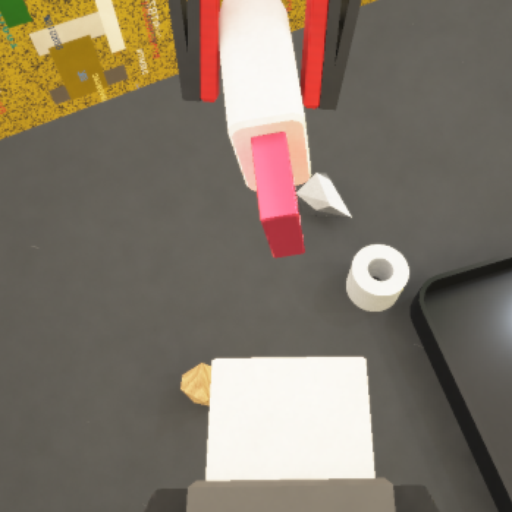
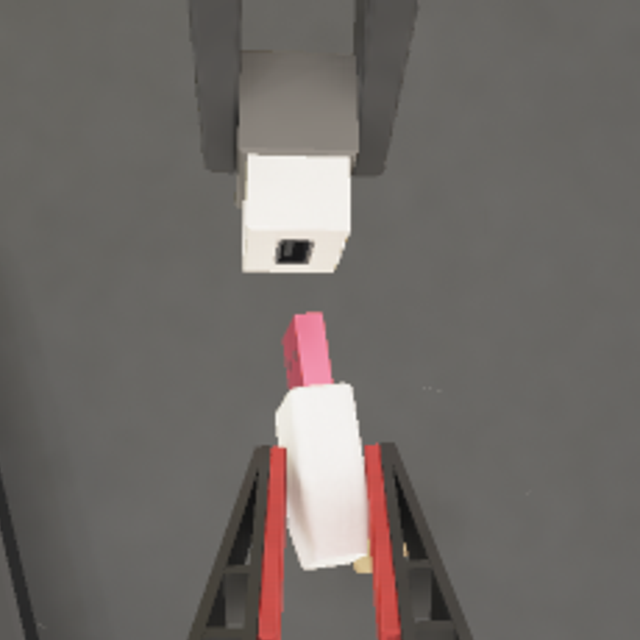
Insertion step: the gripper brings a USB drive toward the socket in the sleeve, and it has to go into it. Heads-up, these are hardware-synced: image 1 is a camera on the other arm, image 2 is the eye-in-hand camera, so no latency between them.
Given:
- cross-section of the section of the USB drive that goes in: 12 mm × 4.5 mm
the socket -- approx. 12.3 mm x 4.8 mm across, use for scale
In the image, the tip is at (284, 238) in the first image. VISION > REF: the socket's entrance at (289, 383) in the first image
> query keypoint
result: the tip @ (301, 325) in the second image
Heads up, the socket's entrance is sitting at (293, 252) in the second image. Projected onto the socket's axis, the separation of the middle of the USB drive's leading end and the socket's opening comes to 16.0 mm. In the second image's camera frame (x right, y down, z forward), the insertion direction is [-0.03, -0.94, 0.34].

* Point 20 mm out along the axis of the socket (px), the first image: (287, 251)
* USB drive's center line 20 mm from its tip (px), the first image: (267, 111)
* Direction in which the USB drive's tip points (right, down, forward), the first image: [0.13, 0.93, -0.34]
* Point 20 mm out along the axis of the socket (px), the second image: (294, 364)
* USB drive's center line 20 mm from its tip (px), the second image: (318, 450)
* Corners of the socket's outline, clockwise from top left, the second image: (282, 240), (310, 241), (304, 263), (278, 262)
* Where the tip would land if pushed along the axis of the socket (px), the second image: (300, 231)
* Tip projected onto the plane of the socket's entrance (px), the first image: (286, 360)
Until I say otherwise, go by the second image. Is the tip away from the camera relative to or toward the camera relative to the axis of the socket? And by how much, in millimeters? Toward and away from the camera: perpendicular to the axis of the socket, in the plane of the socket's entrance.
10.9 mm toward
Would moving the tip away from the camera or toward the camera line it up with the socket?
Away
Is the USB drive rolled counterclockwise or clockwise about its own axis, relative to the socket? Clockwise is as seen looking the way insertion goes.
Clockwise
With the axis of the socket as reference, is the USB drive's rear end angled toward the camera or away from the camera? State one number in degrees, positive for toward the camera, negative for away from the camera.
+4
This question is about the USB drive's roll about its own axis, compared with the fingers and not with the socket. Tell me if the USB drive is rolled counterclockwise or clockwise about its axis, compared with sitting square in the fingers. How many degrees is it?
11° clockwise
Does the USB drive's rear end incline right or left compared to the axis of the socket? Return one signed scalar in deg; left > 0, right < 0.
-7
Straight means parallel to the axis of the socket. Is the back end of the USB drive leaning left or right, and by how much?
Right, 7°
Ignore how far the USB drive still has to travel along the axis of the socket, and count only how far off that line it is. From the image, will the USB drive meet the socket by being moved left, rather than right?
Yes
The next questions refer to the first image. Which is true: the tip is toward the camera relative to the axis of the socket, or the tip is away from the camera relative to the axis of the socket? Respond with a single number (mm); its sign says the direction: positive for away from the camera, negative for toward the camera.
-11.0
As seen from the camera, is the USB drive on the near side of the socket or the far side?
near
